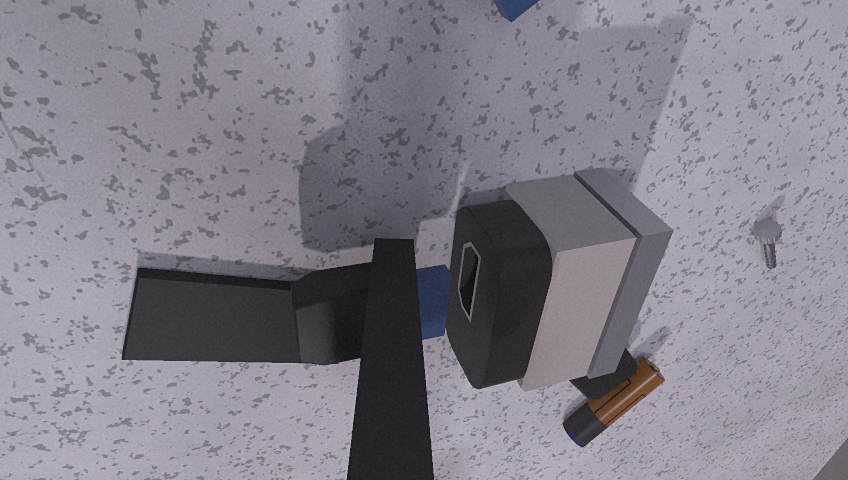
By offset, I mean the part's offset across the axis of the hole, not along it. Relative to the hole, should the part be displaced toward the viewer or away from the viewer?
Away from the viewer
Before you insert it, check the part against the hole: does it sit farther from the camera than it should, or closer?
Closer
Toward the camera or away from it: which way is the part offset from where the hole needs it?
Toward
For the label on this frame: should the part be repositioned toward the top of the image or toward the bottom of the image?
Top
